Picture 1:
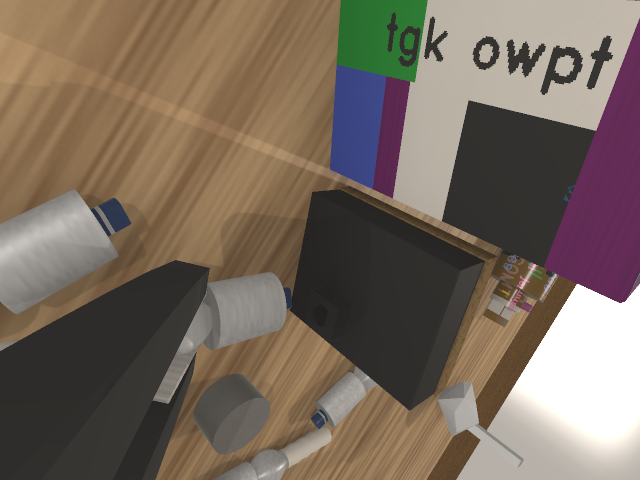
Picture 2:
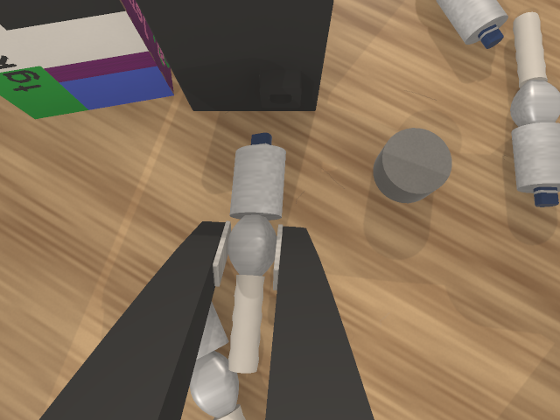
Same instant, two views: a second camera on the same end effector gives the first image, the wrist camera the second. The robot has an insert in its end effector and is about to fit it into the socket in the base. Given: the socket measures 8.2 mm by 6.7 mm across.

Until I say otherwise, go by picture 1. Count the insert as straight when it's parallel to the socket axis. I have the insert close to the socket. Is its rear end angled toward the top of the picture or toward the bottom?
Top

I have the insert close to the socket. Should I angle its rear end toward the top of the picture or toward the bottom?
Bottom

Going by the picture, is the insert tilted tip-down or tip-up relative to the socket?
tip-down

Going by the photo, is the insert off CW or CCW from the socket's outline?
It's off 28° CCW.

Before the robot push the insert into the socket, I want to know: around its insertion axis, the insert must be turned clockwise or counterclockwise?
Clockwise

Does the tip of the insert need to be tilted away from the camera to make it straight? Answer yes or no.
no

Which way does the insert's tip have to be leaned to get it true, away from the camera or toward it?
Toward

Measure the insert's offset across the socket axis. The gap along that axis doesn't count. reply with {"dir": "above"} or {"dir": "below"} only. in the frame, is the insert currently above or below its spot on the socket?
{"dir": "above"}

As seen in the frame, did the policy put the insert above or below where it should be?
Above
